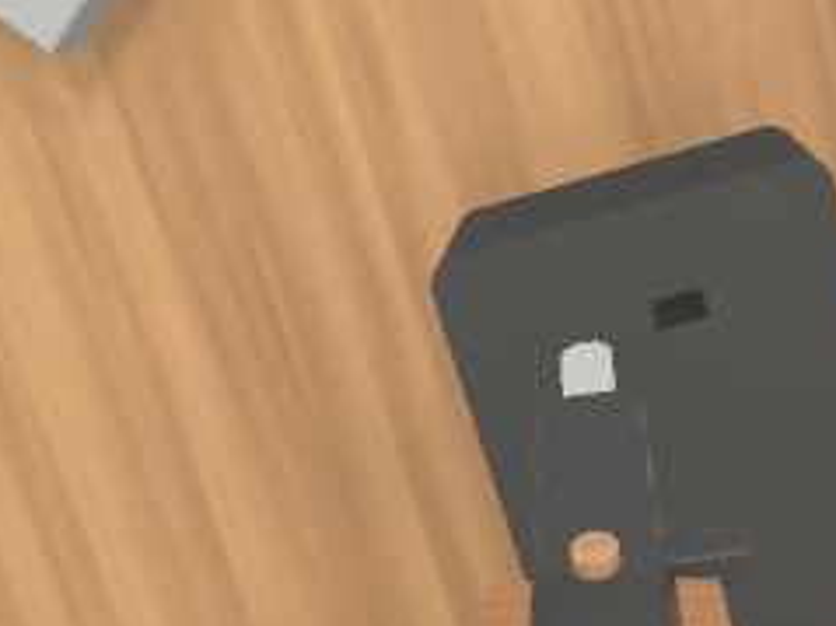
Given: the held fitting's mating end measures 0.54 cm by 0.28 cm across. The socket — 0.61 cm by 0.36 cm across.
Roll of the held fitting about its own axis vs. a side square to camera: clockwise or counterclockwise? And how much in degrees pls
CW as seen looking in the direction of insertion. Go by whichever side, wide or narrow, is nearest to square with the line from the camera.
4° counterclockwise
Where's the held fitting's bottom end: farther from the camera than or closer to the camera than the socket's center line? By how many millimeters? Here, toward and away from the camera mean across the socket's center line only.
1.0 mm farther
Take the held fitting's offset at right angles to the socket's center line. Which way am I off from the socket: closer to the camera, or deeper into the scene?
Deeper into the scene.
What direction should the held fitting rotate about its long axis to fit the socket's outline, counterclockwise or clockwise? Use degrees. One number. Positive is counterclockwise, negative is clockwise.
9
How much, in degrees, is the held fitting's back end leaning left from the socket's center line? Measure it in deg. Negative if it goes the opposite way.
-1
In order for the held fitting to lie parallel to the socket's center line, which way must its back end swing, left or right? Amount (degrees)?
1° left
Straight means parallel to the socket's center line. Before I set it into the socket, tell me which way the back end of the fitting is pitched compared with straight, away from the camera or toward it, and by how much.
Away from the camera by 10°
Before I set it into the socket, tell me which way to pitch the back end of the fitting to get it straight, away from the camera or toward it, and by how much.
Toward the camera by 10°
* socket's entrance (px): (679, 310)
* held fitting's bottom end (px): (586, 347)
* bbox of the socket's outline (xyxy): [649, 289, 708, 331]
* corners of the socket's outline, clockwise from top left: (649, 303), (700, 289), (708, 317), (658, 331)
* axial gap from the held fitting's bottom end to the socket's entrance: 6.5 mm
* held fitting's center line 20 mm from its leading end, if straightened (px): (586, 421)
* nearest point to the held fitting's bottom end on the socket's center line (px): (683, 328)
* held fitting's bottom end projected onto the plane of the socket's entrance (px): (587, 328)
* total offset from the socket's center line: 11.0 mm
